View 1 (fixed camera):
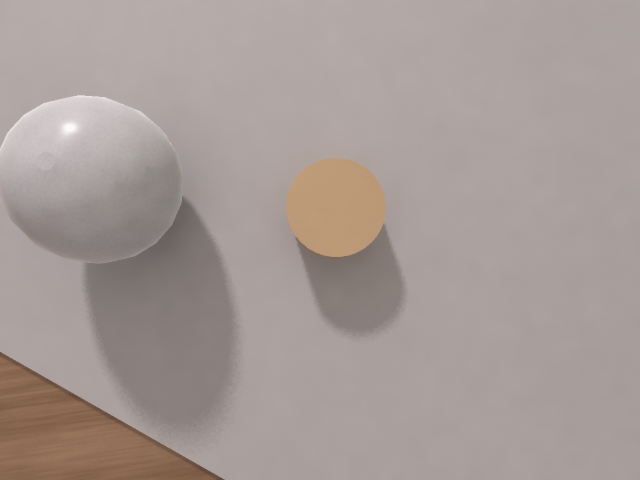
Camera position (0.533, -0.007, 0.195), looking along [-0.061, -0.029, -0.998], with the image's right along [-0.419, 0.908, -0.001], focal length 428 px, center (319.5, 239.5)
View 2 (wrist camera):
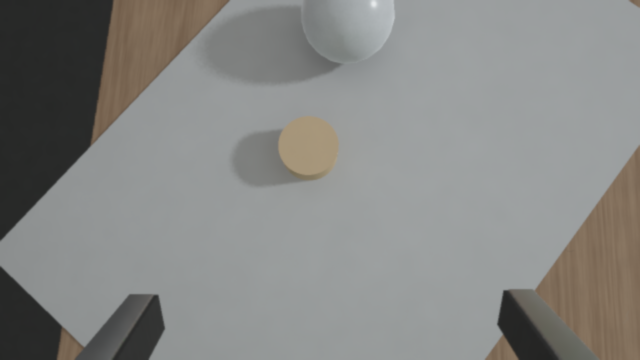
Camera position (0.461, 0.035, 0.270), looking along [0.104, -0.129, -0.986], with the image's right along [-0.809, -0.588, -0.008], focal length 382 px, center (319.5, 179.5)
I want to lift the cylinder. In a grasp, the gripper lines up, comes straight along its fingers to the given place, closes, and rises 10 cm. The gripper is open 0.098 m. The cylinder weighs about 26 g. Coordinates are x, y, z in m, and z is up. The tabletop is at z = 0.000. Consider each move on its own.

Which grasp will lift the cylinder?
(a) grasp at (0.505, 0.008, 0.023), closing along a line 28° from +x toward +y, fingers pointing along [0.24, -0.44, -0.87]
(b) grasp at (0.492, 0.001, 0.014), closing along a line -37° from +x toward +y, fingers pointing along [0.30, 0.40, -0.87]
(b)

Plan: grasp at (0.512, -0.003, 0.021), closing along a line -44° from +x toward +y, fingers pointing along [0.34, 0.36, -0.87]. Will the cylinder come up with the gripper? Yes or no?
Yes

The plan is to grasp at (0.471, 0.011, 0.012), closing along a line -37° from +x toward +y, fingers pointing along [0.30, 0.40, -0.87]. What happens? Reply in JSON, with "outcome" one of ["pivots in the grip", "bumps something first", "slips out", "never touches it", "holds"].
{"outcome": "bumps something first"}

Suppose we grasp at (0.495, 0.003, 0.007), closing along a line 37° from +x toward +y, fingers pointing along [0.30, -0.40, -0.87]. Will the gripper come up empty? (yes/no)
yes

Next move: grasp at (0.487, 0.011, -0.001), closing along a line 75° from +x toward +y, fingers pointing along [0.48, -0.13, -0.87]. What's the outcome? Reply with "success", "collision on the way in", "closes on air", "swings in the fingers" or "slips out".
collision on the way in

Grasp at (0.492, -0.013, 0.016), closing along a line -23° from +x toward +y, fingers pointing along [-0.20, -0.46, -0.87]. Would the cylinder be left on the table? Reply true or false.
false

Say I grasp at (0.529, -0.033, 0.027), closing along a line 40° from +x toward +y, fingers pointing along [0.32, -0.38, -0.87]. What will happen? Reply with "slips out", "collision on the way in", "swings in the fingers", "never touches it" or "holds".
never touches it

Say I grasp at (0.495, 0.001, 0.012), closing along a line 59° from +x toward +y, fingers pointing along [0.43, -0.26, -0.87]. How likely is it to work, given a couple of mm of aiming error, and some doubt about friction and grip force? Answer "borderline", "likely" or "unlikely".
unlikely

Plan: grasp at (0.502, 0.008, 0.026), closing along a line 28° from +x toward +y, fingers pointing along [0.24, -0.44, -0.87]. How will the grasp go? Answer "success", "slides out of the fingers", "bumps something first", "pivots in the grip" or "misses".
misses
